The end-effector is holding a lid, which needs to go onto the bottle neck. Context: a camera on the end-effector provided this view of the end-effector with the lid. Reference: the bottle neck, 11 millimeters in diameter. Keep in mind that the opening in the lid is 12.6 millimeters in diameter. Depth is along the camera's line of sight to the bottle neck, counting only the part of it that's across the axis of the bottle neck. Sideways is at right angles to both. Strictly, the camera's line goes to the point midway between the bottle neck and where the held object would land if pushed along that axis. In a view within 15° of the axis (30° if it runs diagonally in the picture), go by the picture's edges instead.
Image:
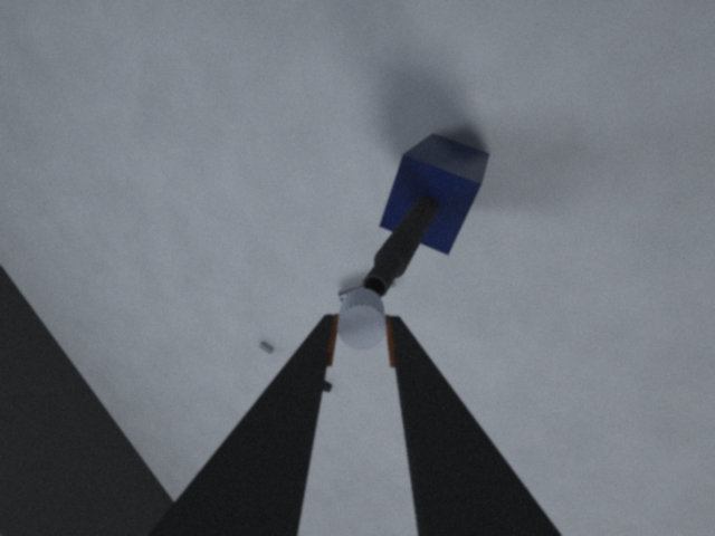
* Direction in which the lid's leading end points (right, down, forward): [0.01, -0.29, 0.96]
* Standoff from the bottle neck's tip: 17.2 mm
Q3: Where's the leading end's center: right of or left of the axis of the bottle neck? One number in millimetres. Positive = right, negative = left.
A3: +0.5
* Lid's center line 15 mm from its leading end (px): x=361, y=326
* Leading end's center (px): x=362, y=308
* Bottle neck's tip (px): x=374, y=286
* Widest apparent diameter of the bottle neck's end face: 27 px
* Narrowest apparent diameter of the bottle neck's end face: 22 px
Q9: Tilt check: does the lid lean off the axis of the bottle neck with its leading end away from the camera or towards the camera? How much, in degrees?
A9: Away, 19°
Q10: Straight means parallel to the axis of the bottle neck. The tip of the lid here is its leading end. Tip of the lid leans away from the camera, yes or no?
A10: Yes
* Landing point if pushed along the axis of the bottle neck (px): x=376, y=286
